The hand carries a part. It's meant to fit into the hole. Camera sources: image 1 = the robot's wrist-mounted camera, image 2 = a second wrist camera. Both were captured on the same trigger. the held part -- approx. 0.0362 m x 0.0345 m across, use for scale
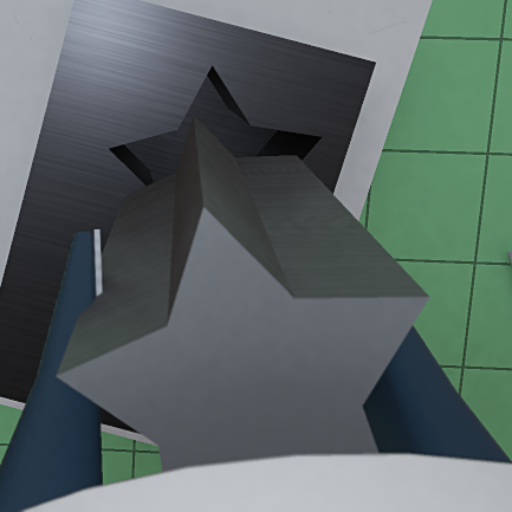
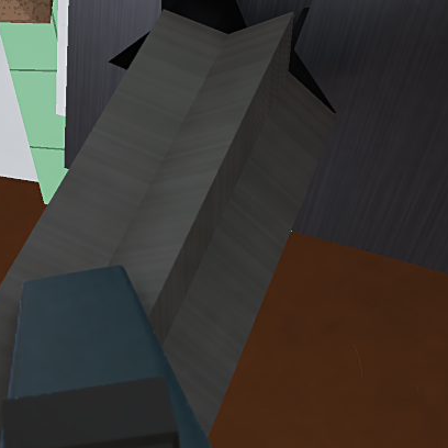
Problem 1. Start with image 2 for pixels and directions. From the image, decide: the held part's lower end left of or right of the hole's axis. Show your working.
Tip at (232, 83), hole at (222, 54)
Gap along the axis ≈ 8.4 mm
Pushed straight in, it lands at (245, 58)
Its miss has a component of 22.3 px right
Scale that way ≈ 5.35 px/mm
Offset = 22.3 / 5.35 = 4.2 mm
Answer: Right
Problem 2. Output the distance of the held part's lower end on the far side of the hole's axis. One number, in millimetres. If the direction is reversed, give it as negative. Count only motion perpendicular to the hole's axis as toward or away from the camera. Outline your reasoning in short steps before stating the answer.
Tip at (232, 83), hole at (222, 54)
Gap along the axis ≈ 8.4 mm
Pushed straight in, it lands at (245, 58)
Its miss has a component of 6.4 px towards the camera
Scale that way ≈ 4.64 px/mm
Offset = 6.4 / 4.64 = 1.4 mm
Answer: -1.4
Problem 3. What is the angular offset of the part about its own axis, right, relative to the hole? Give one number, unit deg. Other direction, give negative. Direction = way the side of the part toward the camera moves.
-12
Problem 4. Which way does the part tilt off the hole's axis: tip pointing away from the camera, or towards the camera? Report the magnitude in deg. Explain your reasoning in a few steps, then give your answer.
If it were straight, the part would be seen about 37° from end-on
It's seen about 41° from end-on
Its back end leans 41 - 37 = 4° away from the camera, so its tip points towards the camera
Answer: 4 degrees towards
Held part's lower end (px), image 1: (215, 203)
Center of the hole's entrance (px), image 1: (215, 176)
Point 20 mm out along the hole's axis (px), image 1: (227, 193)
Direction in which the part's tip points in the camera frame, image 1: [0.14, -0.17, 0.97]
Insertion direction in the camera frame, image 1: [0.06, -0.20, 0.98]
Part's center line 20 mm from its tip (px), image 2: (196, 155)
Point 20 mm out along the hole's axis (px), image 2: (188, 115)
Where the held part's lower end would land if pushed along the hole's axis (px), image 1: (210, 196)
